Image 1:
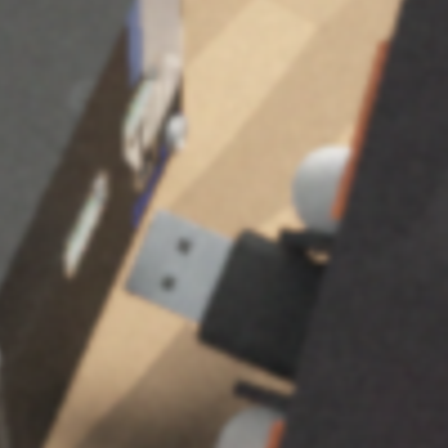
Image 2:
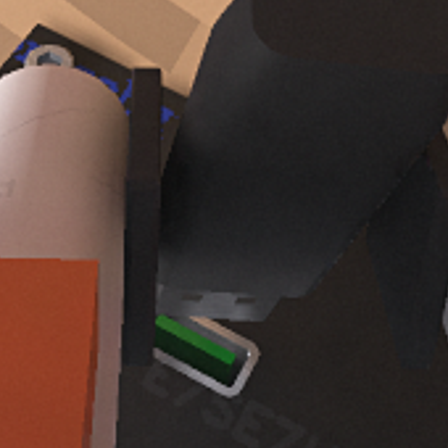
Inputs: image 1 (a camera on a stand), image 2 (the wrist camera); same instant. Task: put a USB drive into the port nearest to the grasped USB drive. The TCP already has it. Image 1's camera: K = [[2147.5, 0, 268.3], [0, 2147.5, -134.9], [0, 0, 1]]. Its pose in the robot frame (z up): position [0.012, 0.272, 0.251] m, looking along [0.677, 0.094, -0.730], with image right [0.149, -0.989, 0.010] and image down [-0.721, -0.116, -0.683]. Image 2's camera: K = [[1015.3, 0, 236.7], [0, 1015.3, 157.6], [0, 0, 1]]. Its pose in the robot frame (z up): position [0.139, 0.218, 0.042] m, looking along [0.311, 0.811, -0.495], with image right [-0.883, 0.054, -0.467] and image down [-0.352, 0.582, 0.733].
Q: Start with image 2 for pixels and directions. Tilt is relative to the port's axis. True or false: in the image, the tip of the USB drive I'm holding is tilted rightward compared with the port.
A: False
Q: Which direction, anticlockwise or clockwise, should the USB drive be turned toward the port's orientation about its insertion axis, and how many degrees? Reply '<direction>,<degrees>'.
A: clockwise,29
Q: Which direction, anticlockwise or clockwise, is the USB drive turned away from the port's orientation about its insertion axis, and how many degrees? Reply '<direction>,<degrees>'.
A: anticlockwise,29
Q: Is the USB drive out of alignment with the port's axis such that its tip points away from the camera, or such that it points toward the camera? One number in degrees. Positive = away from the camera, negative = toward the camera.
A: 1
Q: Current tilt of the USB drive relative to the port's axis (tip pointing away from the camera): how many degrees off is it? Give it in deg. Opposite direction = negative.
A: 1
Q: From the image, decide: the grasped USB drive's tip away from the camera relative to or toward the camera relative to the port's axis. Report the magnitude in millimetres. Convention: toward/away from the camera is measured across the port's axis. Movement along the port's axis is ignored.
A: Away, 2.0 mm
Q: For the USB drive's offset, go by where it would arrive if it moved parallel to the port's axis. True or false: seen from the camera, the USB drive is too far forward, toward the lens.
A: False
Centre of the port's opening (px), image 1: (85, 223)
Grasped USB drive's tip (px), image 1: (142, 249)
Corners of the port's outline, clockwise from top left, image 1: (101, 177), (103, 197), (70, 270), (68, 250)
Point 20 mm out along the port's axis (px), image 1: (225, 263)
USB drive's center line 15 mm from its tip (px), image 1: (241, 293)
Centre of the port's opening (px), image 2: (191, 343)
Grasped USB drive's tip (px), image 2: (207, 298)
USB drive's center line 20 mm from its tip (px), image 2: (252, 215)
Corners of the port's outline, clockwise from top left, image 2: (153, 298), (251, 351), (231, 389), (130, 334)
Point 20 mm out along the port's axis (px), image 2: (203, 264)
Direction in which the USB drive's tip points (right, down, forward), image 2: [-0.22, 0.47, 0.85]
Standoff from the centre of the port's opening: 8.1 mm
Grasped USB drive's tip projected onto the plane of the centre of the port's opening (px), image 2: (202, 327)
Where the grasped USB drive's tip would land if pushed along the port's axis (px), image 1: (86, 233)
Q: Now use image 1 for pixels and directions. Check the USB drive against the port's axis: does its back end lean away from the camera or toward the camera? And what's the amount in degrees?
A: Toward, 3 degrees
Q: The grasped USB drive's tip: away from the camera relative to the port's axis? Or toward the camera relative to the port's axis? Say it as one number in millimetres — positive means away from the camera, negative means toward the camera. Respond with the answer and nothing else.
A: 1.7
